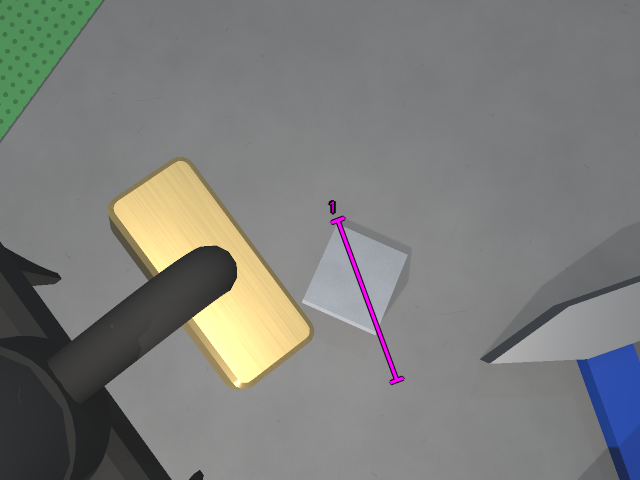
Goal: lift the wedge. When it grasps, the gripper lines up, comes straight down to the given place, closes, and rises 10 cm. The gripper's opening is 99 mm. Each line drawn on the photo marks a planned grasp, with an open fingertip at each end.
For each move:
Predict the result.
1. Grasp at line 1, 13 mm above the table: It slips out of the fingers as they lift.
